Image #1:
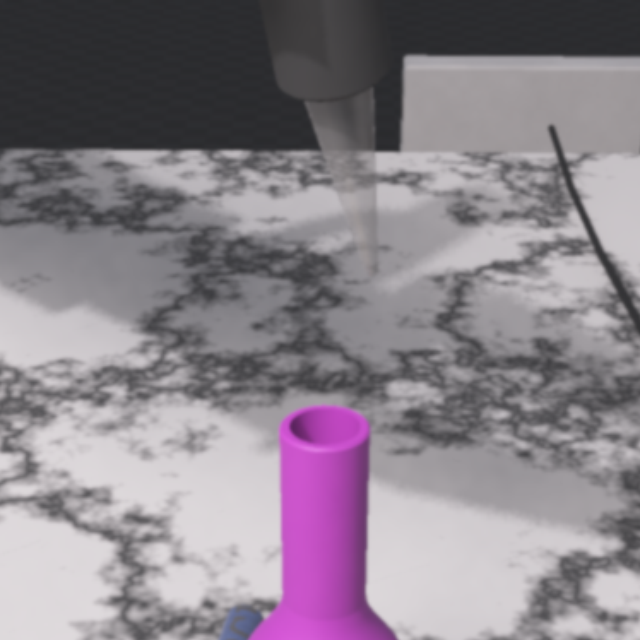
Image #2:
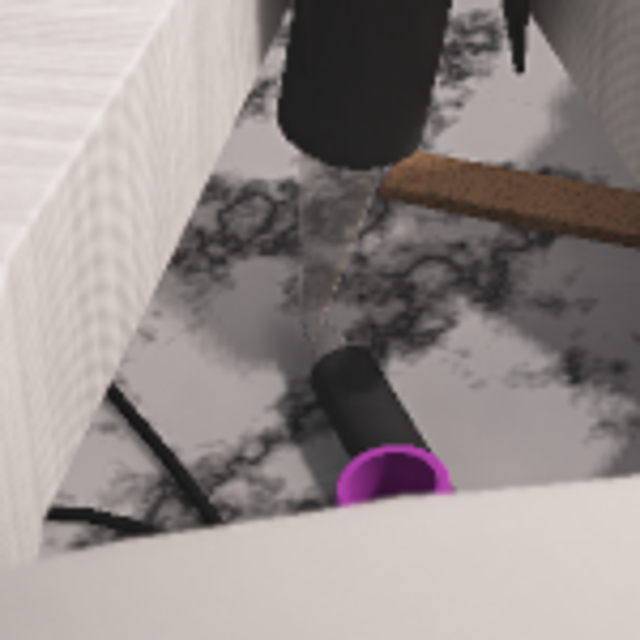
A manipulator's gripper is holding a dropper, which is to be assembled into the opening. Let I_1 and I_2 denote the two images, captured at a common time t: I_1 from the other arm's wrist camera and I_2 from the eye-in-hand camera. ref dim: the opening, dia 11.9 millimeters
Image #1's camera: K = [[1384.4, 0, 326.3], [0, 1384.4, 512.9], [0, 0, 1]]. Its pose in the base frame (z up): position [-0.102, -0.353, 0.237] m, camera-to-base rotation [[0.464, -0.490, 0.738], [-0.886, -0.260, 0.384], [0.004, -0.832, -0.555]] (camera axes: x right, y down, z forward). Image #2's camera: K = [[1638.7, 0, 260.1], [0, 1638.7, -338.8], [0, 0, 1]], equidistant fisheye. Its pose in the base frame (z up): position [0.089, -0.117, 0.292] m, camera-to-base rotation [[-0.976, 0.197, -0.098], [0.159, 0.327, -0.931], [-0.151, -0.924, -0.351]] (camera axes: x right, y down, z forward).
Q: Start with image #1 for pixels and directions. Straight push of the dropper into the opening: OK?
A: No. Swing the dropper's tail end 10° right and 12° away from the camera, pivoting on its tip. Shift the dropper 7.3 mm left and 4.0 mm toward the camera. Then guide it straight in.
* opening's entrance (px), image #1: (324, 426)
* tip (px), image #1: (372, 271)
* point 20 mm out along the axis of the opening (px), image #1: (325, 316)
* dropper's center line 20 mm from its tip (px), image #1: (351, 161)
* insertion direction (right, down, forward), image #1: [0.00, 0.83, 0.55]
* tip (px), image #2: (307, 338)
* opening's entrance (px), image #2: (391, 485)
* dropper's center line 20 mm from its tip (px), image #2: (330, 220)
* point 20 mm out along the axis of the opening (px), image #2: (375, 384)
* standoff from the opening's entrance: 26.1 mm
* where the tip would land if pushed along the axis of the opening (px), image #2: (333, 471)
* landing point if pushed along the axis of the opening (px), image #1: (368, 414)
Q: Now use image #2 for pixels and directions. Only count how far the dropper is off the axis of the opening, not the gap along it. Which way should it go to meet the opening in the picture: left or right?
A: Right
